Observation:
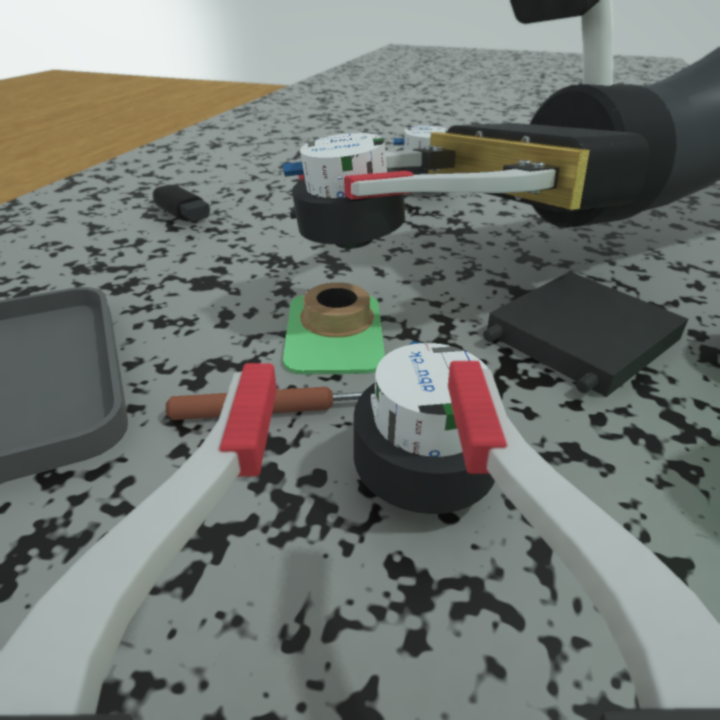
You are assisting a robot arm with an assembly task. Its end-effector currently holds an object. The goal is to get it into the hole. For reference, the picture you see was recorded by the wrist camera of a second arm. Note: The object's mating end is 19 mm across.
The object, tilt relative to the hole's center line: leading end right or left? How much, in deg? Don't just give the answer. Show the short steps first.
Leading end at (353, 240)
30 mm back along its center line: (346, 175)
If it were straight, that would be at (354, 174)
The difference has a component of 8.3 px left
At about 2.34 px/mm, that's 8.3 / 2.34 = 3.5 mm
Its upper end leans asin(3.5 / 30) = 7° that way, so its leading end points right
=> right, 7 degrees
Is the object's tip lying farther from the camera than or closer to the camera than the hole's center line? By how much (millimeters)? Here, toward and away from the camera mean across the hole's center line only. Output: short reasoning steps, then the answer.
Leading end at (353, 240), hole at (336, 297)
Gap along the axis ≈ 27.0 mm
Pushed straight in, it lands at (353, 292)
Its miss has a component of 5.4 px farther from the camera
Scale that way ≈ 1.01 px/mm
Offset = 5.4 / 1.01 = 5.3 mm
=> farther, 5.3 mm
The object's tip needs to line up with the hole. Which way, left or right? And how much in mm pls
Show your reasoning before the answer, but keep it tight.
Leading end at (353, 240), hole at (336, 297)
Gap along the axis ≈ 27.0 mm
Pushed straight in, it lands at (353, 292)
Its miss has a component of 16.8 px right
Scale that way ≈ 2.07 px/mm
Offset = 16.8 / 2.07 = 8.1 mm
=> left, 8.1 mm
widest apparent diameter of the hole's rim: 41 px
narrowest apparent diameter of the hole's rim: 20 px
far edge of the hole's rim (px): (337, 287)
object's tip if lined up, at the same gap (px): (336, 245)
